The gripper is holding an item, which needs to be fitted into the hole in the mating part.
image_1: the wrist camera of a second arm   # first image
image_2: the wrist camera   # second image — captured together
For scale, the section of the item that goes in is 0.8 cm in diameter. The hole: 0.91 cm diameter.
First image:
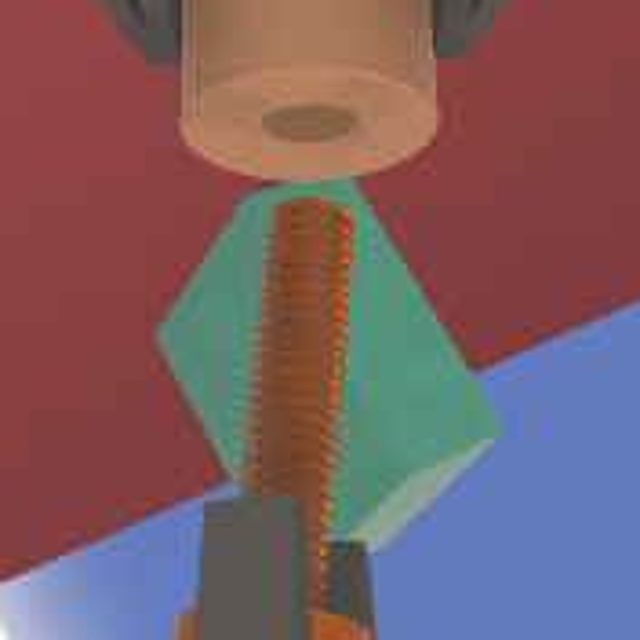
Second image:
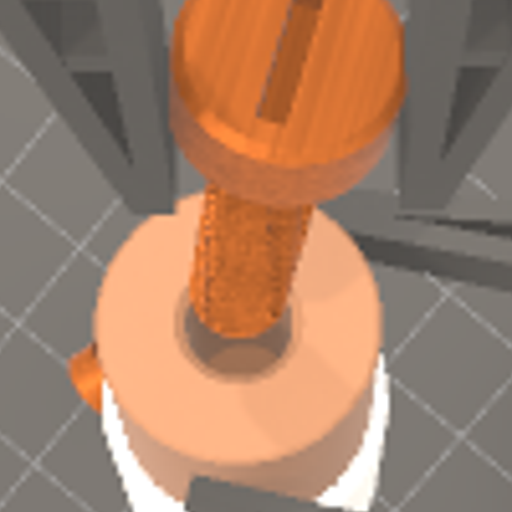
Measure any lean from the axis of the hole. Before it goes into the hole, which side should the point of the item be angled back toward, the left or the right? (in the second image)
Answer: It should be angled back toward the right.

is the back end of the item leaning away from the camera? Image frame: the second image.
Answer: yes
